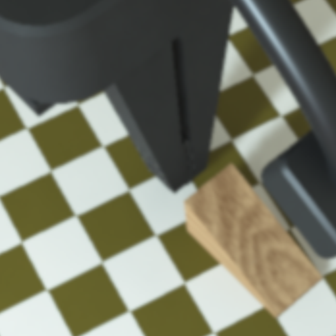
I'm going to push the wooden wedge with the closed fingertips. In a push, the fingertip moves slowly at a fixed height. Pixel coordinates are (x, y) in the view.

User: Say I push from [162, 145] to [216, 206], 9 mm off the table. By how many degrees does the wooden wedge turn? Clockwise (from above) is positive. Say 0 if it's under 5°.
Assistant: 0
